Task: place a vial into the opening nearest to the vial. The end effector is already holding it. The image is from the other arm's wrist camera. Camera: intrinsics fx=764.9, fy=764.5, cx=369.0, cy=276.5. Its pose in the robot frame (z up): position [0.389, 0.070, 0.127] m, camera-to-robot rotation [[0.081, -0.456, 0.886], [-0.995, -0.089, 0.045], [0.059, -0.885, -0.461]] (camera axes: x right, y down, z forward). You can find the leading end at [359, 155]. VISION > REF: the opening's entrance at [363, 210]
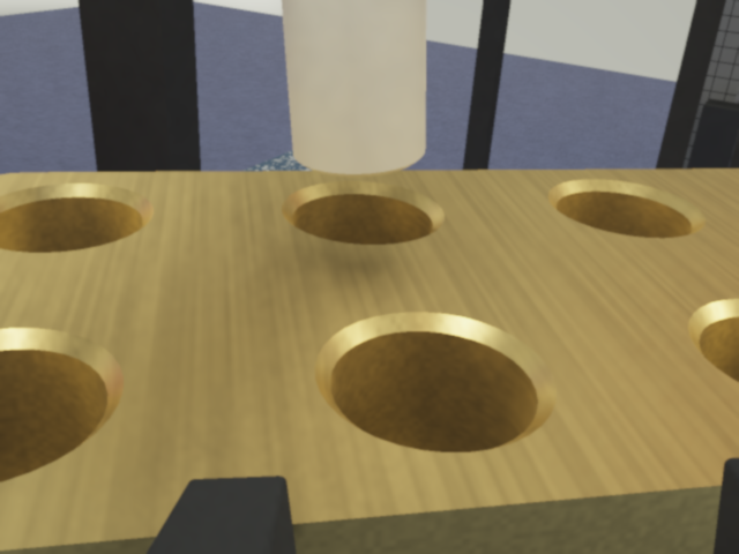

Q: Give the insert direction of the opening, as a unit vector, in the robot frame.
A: [0.00, 0.00, -1.00]
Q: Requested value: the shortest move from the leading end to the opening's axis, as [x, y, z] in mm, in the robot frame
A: [-0.2, -1.3, 0.0]
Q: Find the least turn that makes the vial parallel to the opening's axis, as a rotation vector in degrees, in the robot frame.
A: [5, 2, 0]
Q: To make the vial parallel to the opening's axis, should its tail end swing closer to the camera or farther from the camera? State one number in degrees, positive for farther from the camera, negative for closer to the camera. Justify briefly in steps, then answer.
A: Leading end at [359, 155]
20 mm back along its center line: [355, 43]
If it were straight, that would be at [365, 43]
The difference has a component of 0.6 px closer to the camera
At about 1.12 px/mm, that's 0.6 / 1.12 = 0.5 mm
Its tail end leans asin(0.5 / 20) = 1° that way, so its leading end points farther from the camera
Answer: 1
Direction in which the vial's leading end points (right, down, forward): [0.03, 0.87, 0.48]
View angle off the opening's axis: 67 degrees
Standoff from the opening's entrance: 10.7 mm
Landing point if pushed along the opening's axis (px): [356, 209]
